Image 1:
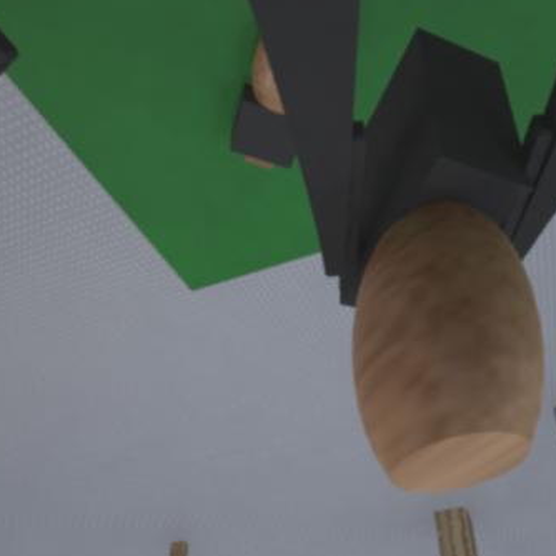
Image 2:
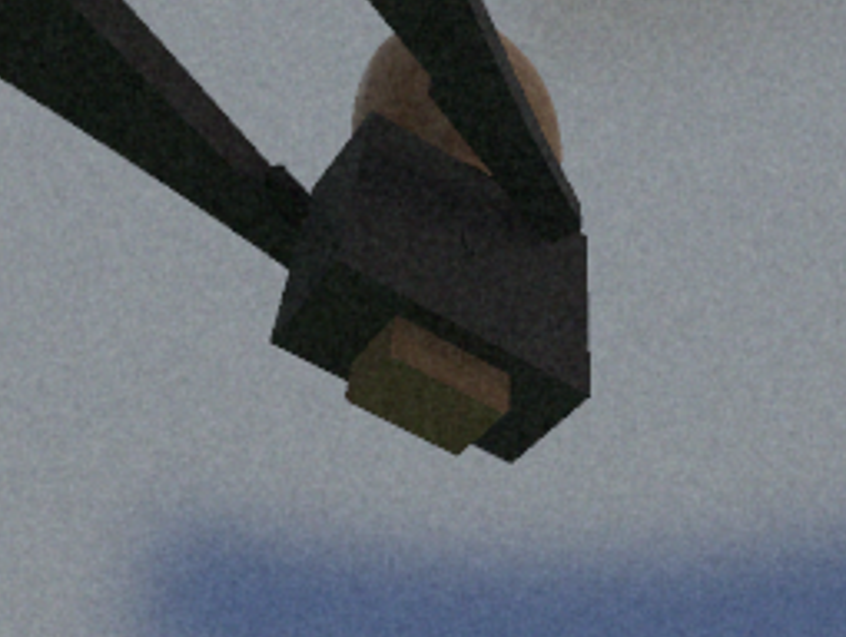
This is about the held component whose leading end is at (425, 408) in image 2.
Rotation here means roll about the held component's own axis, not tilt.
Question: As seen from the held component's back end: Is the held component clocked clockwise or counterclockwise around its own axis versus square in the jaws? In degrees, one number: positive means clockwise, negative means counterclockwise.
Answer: 22
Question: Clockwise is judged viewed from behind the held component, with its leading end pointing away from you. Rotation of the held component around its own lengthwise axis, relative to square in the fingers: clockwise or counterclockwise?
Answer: Clockwise
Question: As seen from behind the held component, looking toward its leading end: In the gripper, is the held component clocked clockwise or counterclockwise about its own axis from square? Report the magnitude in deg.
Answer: Clockwise, 22°
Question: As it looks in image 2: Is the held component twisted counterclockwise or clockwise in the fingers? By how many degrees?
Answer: Counterclockwise, 22°
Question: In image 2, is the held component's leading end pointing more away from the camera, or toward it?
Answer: Toward
